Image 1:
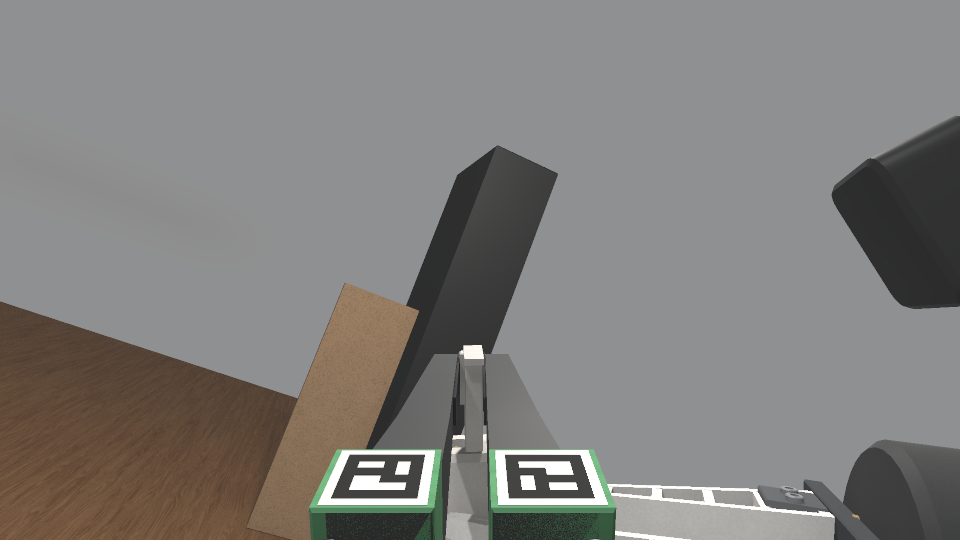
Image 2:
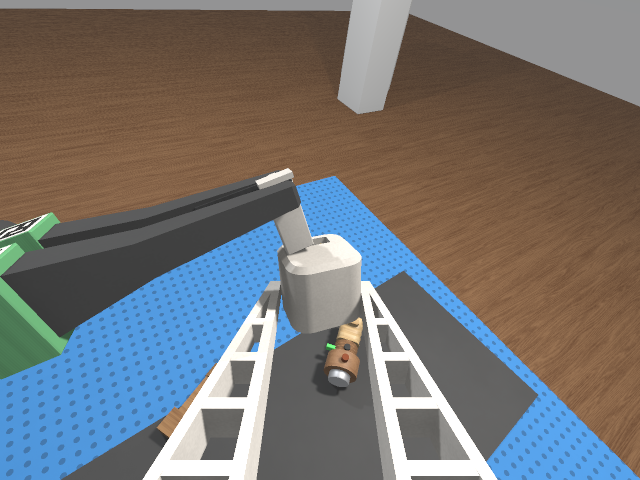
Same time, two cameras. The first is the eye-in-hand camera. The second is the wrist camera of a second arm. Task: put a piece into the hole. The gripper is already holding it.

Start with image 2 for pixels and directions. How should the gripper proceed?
Tilt the piece's back end 14° right and 5° to the far side, pivoting on its leading end. Shift the piece 6.1 mm right and 7.1 mm to the far side. Then slide it straight in.
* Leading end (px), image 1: (473, 444)
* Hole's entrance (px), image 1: (456, 443)
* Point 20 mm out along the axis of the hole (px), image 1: (454, 378)
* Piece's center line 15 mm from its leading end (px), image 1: (473, 396)
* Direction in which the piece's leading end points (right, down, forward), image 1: [0.00, 0.98, 0.19]
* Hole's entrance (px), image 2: (315, 241)
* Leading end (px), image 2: (299, 247)
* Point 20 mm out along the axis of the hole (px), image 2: (312, 193)
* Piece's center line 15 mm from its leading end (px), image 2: (286, 212)
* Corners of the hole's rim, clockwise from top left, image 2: (299, 241), (325, 236), (330, 241), (303, 247)
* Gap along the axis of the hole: 1.4 mm
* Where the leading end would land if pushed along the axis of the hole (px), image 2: (299, 250)
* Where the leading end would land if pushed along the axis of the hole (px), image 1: (473, 448)
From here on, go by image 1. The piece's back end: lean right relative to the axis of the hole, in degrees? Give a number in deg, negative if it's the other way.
1
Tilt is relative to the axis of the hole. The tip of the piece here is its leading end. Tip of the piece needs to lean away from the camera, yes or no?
No
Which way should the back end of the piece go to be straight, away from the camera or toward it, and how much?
Away from the camera, 15 degrees.
